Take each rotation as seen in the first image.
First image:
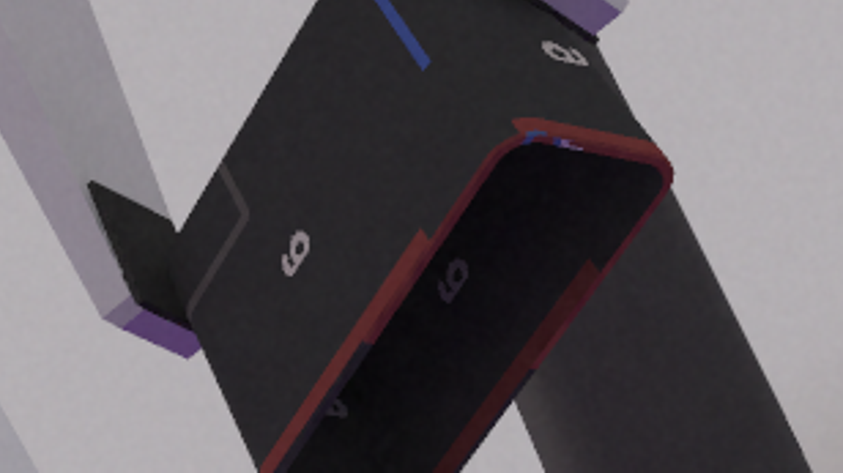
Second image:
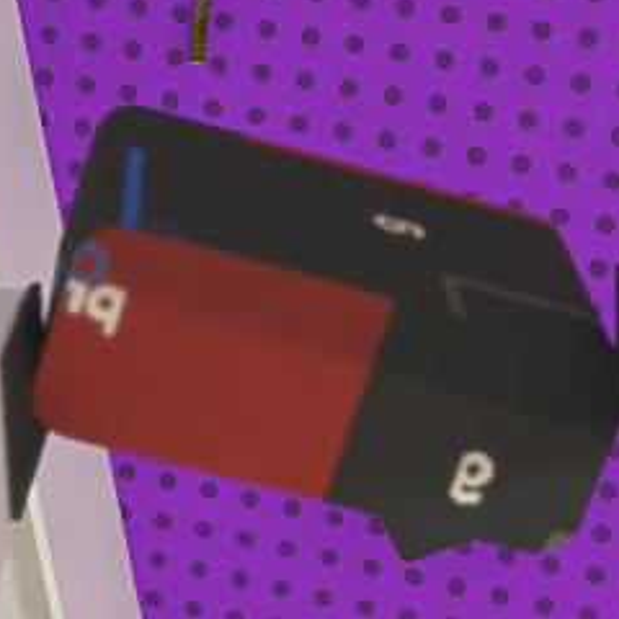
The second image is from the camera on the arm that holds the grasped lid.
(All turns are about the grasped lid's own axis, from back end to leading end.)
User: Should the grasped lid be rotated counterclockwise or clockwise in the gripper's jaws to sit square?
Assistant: Clockwise
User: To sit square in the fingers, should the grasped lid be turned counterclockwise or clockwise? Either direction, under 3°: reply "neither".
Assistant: Clockwise
